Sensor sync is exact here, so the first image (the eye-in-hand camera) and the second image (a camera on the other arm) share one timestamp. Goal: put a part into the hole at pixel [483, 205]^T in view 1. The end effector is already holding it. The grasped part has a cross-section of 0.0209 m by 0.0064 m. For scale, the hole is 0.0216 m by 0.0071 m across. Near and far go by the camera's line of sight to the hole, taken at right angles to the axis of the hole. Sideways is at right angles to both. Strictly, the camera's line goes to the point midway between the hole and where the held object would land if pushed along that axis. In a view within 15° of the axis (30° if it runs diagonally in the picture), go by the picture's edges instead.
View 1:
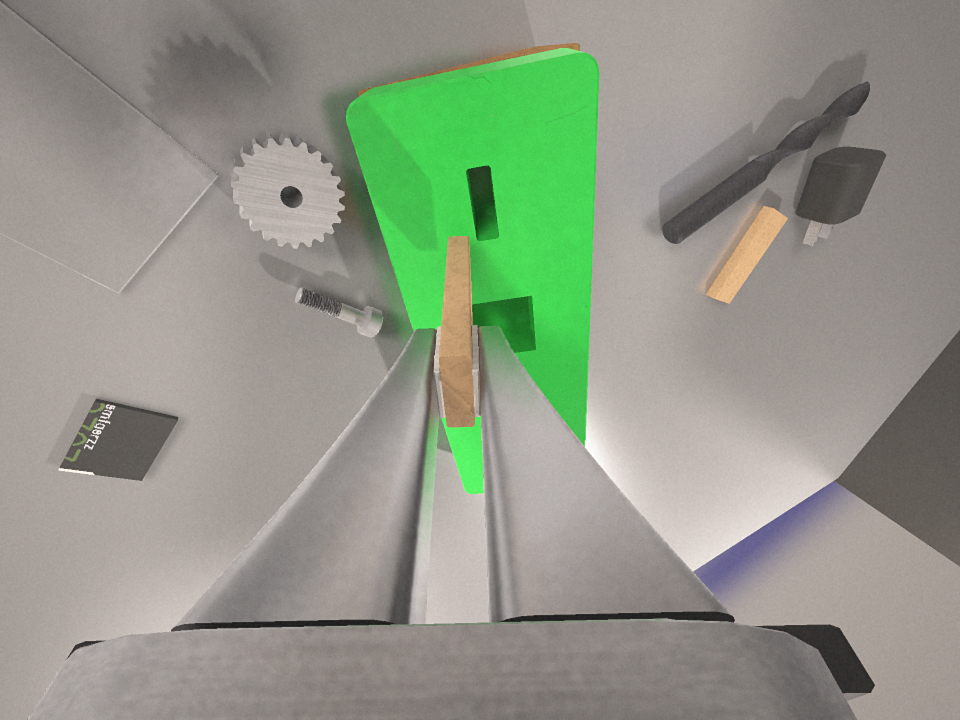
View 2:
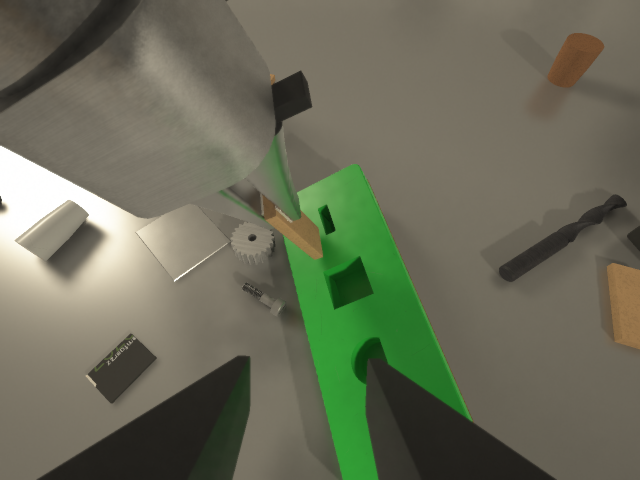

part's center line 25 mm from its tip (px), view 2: (297, 226)
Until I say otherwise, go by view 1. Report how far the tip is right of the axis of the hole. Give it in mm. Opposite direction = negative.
-8
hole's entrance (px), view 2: (326, 219)
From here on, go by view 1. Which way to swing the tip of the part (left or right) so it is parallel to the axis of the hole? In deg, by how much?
0°
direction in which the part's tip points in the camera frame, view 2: [0.40, 0.38, 0.84]
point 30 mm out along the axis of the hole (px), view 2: (306, 197)
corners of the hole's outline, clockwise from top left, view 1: (465, 169), (490, 164), (499, 238), (477, 241)
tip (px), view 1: (460, 268)
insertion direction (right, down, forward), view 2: [0.40, 0.38, 0.84]
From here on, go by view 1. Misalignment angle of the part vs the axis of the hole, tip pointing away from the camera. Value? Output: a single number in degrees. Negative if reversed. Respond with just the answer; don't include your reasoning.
0
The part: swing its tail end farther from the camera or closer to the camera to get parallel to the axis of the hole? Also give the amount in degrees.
0°
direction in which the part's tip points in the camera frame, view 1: [-0.01, -0.65, 0.76]
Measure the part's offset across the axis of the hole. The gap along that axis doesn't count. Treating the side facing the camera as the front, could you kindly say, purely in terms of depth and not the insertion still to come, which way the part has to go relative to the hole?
Toward the front
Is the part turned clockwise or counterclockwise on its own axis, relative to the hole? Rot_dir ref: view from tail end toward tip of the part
clockwise
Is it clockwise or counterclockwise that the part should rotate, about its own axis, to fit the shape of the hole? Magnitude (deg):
7° counterclockwise
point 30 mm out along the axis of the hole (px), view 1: (487, 249)
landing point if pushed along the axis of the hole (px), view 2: (319, 246)
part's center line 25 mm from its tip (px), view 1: (459, 311)
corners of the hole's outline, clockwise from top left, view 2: (317, 208), (326, 204), (336, 230), (326, 235)
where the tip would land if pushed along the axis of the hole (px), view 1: (460, 260)
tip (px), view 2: (316, 243)
